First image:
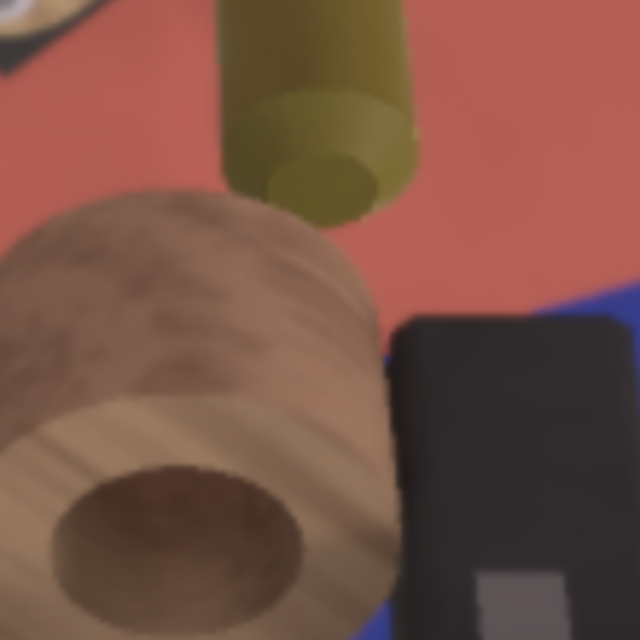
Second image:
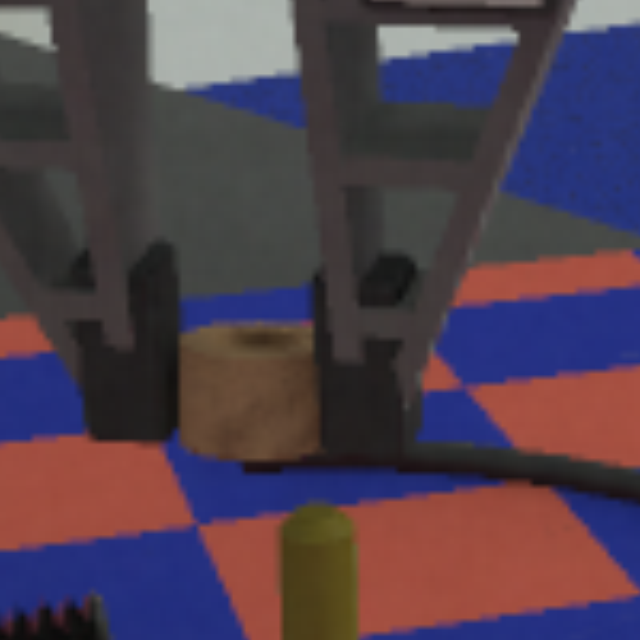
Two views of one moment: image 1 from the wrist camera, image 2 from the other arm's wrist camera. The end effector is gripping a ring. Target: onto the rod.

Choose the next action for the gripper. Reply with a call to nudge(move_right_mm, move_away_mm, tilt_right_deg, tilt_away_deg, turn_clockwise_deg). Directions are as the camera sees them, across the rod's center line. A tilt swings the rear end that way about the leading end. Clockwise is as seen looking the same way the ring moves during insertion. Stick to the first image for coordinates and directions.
nudge(5.9, 0.1, 0, 7, 0)
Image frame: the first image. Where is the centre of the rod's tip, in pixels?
[322, 191]
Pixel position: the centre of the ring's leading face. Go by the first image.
[172, 340]
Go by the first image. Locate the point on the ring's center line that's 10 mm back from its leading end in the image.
[176, 544]
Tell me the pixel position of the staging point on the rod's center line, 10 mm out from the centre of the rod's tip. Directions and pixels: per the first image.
[336, 395]
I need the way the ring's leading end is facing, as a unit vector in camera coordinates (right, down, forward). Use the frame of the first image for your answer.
[-0.01, -0.65, 0.76]
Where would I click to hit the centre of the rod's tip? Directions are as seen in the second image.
[316, 511]
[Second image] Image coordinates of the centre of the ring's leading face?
[256, 441]
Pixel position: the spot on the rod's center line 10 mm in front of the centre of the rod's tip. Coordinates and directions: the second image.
[313, 418]
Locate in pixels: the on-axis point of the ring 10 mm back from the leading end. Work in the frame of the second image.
[256, 343]
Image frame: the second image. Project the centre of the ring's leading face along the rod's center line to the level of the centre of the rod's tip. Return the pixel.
[259, 507]
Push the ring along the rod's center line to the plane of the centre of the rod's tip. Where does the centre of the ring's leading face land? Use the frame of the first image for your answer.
[170, 197]
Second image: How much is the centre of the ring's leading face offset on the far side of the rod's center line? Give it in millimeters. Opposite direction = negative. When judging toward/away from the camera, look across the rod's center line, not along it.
1.5
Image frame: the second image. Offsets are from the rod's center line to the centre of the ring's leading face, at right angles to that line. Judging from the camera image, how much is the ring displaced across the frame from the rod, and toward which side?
5.7 mm toward the left
